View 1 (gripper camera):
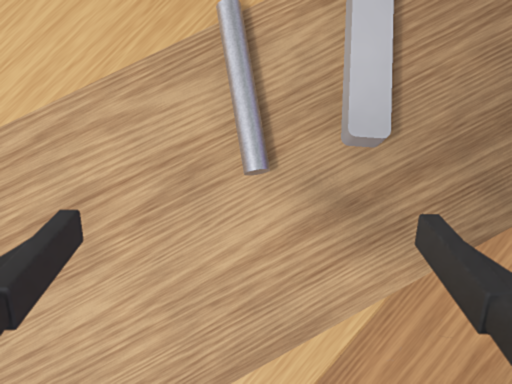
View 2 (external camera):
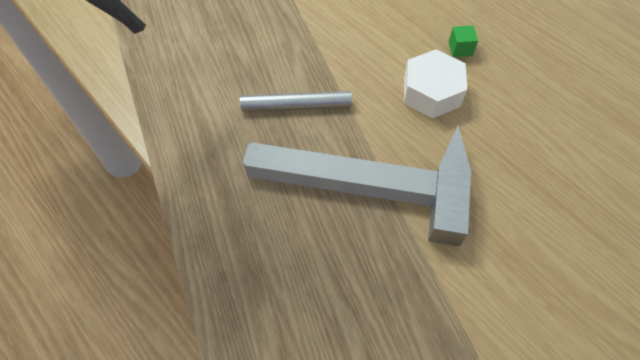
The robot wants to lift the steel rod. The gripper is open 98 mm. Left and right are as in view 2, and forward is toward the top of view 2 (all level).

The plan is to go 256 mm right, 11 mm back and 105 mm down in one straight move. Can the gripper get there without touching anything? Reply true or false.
true
